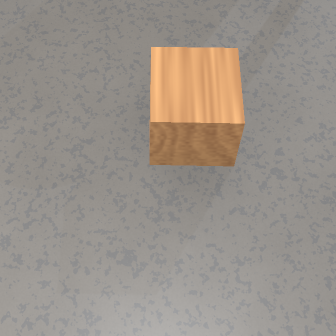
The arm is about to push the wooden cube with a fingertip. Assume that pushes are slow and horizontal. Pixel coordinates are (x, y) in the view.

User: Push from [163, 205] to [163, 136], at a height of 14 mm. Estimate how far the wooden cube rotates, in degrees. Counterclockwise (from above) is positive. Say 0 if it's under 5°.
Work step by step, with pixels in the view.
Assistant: In the view, it goes mostly up.
The center of mass is at [193, 107]. Projected to the push's height, it's at [192, 113].
The push's line passes left of the center of mass.
Pushing up, left of the center of mass, turns it clockwise.
Answer: -22
